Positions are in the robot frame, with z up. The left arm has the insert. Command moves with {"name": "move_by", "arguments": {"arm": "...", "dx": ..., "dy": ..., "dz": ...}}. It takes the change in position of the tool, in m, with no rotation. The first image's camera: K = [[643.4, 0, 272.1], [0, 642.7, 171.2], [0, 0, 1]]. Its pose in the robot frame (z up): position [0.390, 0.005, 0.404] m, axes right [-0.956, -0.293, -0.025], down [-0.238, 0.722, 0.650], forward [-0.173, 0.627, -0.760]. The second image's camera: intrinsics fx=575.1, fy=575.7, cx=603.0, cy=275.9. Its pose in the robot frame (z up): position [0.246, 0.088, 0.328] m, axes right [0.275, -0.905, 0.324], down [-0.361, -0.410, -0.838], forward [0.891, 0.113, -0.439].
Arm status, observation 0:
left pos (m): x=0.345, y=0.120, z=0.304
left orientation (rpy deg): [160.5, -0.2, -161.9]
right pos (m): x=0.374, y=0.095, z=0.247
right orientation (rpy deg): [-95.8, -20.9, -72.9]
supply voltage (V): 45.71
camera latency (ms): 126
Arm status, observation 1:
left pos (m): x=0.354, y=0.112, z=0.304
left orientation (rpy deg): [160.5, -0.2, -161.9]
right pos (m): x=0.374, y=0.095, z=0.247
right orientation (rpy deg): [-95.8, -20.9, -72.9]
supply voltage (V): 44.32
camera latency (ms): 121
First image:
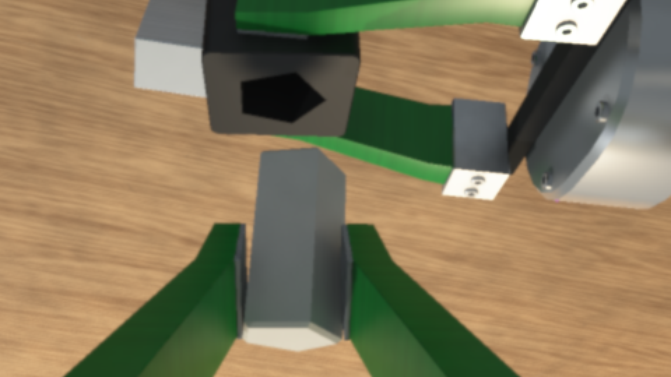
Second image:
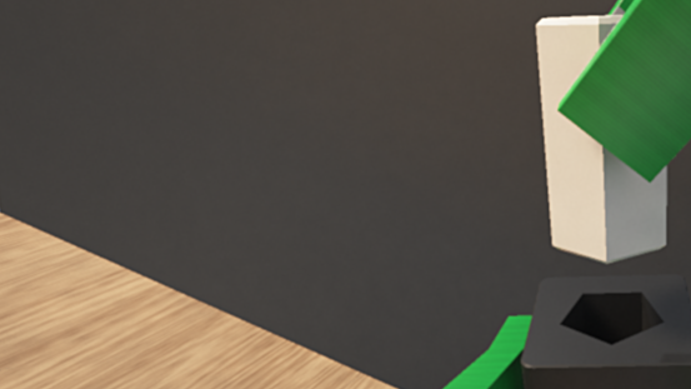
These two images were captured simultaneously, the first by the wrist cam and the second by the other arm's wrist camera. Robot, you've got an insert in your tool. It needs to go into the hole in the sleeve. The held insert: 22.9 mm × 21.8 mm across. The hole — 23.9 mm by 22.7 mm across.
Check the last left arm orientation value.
[160.5, -0.2, -161.9]
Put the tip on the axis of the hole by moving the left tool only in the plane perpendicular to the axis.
{"name": "move_by", "arguments": {"arm": "left", "dx": 0.005, "dy": 0.002, "dz": 0.000}}
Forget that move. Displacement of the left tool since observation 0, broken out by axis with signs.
x=0.009, y=-0.008, z=0.000
